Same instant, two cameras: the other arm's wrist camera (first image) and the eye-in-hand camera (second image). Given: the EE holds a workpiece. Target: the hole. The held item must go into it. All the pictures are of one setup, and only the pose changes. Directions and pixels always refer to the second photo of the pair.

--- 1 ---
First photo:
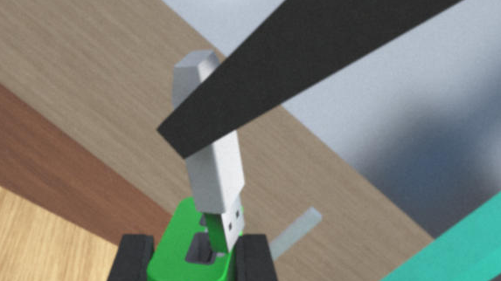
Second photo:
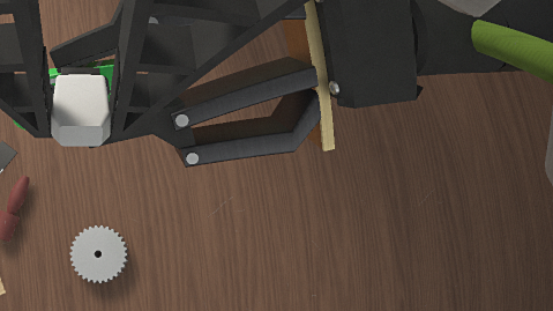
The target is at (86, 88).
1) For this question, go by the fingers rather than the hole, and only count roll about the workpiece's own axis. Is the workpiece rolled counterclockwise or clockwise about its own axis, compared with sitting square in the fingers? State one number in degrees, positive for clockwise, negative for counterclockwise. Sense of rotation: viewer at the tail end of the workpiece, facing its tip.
0
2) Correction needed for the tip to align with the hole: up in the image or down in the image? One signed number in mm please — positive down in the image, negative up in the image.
5.8

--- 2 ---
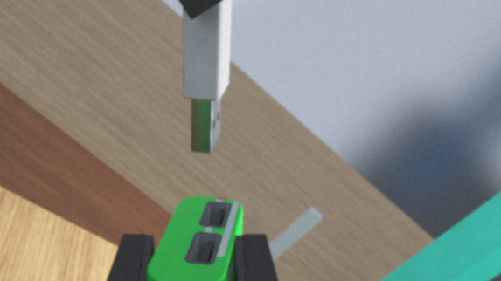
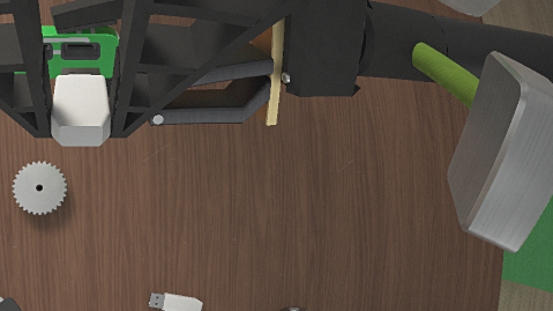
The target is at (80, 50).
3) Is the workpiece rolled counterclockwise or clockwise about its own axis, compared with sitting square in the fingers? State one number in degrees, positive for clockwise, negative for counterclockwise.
0
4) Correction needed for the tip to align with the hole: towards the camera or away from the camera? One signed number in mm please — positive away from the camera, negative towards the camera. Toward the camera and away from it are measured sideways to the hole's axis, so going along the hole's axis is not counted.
0.0

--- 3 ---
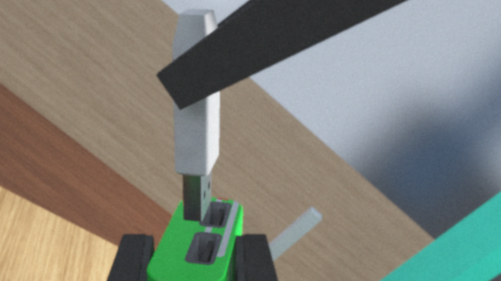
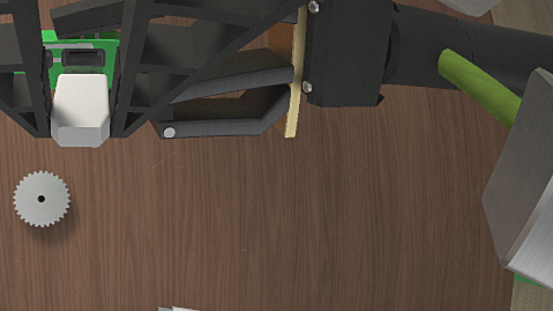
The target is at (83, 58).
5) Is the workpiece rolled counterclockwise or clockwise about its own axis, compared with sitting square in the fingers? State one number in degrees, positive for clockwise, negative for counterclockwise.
0
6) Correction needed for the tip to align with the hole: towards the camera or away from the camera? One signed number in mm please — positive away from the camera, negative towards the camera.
-1.7

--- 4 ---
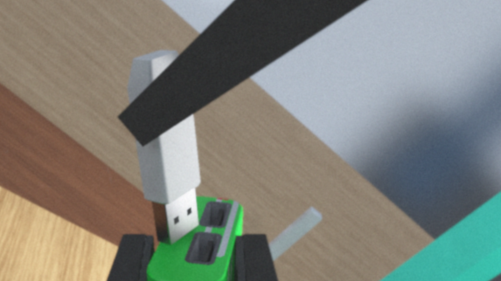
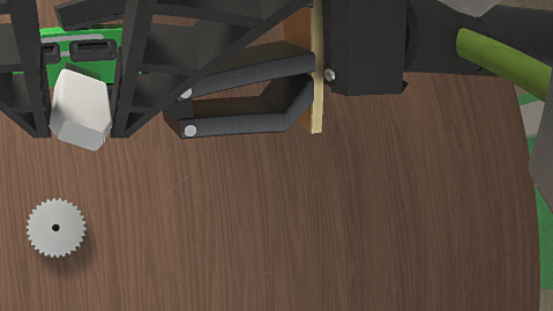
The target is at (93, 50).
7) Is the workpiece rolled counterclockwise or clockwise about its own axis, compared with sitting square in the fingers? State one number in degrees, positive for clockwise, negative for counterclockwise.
21
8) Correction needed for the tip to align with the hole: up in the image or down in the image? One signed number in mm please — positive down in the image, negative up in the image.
-7.9

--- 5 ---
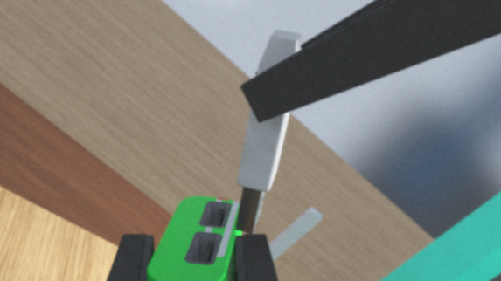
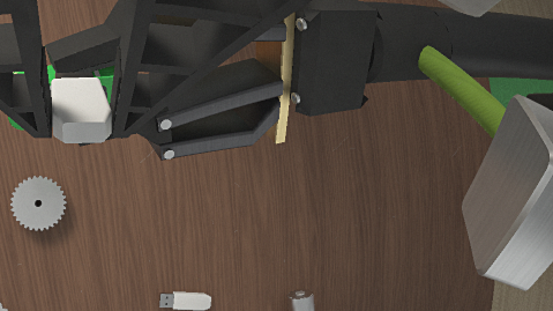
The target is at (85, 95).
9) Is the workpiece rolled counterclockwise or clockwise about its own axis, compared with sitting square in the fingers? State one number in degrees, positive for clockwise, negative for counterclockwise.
0
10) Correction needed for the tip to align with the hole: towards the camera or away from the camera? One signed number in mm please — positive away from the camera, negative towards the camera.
10.7

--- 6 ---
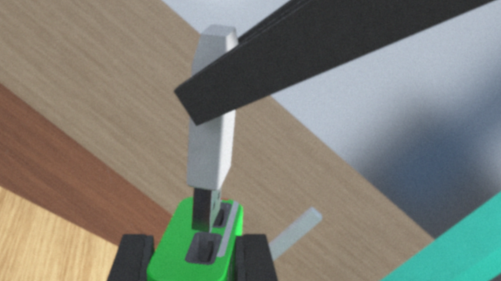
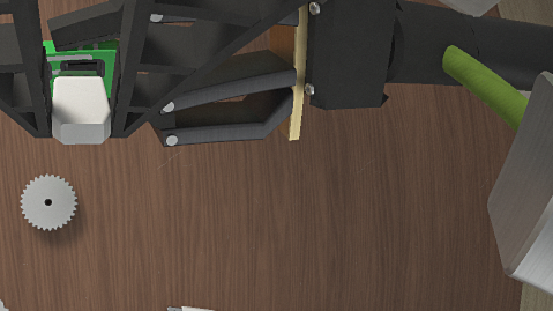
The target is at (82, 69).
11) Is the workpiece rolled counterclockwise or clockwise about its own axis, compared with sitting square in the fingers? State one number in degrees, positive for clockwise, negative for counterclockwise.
0
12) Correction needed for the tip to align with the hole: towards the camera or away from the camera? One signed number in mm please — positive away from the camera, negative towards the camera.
0.0
